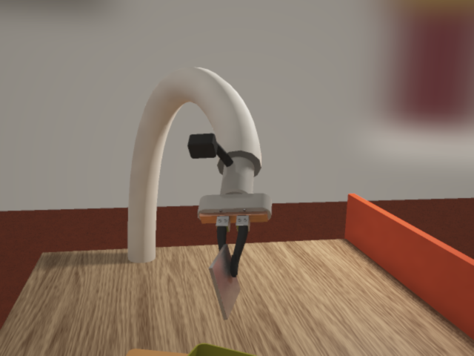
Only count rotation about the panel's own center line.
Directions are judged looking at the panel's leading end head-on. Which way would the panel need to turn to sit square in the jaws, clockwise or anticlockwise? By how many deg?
11° clockwise

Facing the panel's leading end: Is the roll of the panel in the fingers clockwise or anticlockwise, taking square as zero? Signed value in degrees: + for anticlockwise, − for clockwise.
11

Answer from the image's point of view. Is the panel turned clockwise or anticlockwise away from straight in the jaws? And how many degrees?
11° anticlockwise

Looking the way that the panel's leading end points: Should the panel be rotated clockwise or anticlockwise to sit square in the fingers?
Anticlockwise
